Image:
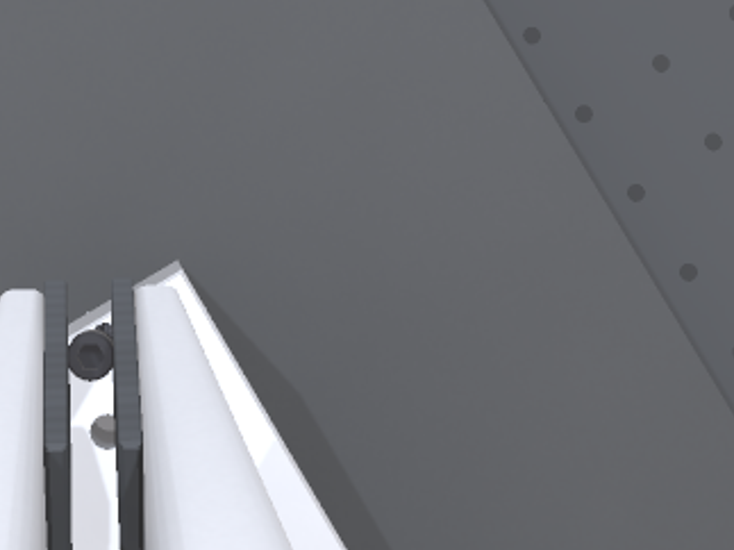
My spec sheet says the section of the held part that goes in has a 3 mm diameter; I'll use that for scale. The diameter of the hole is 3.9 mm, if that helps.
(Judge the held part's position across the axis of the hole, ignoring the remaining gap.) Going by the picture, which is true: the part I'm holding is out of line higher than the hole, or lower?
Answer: higher
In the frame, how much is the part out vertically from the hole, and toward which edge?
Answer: 11.3 mm, toward the top edge
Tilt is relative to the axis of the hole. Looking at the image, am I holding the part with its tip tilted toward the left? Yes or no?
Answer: No
